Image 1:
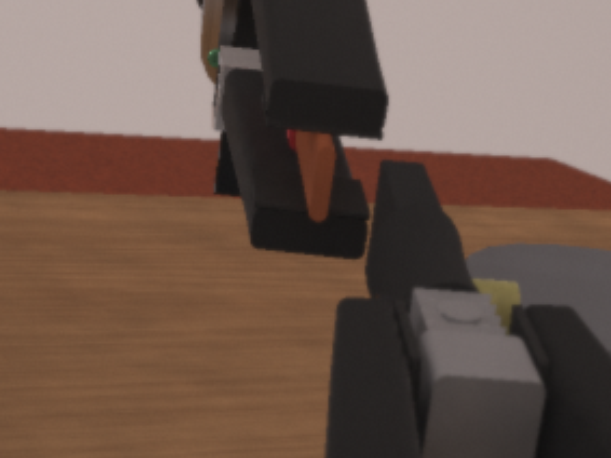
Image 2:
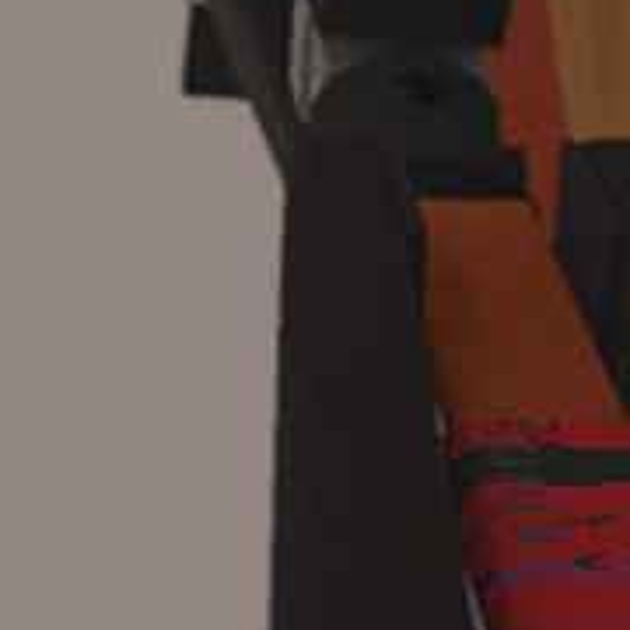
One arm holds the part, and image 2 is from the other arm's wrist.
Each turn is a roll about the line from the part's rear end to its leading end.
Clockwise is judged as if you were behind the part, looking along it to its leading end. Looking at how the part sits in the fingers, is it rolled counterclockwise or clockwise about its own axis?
Clockwise

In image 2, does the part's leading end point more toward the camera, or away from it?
Toward
